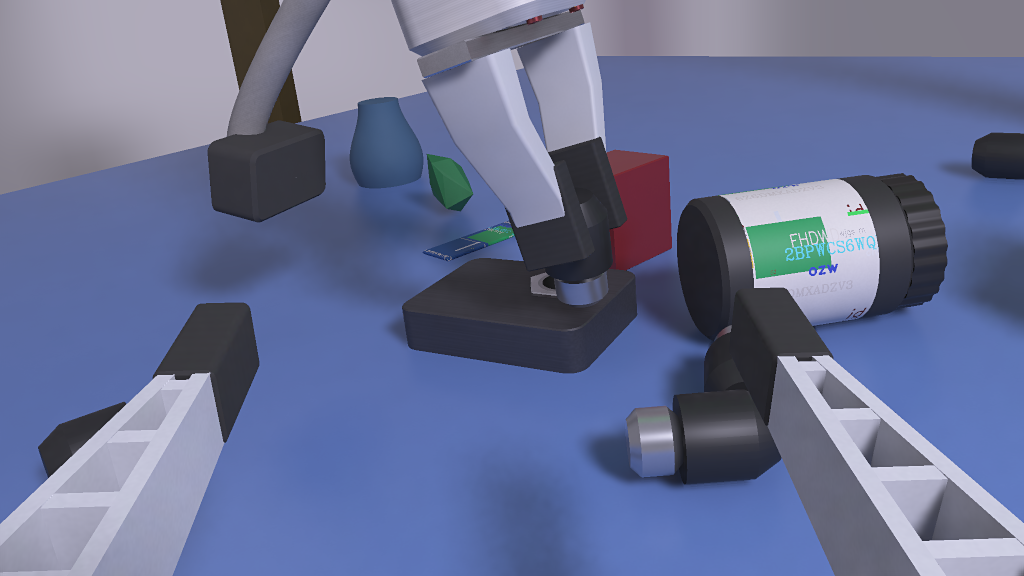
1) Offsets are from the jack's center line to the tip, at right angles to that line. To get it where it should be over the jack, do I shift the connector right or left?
left
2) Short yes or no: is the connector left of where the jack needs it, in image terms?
No
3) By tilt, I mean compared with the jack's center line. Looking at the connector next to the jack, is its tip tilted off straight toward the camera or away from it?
Its tip is tilted off away from the camera.
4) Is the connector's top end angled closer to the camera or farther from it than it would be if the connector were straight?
It's angled closer to the camera.
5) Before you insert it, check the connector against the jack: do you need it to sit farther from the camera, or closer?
Farther
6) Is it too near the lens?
Yes
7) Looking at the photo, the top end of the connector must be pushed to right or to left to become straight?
right
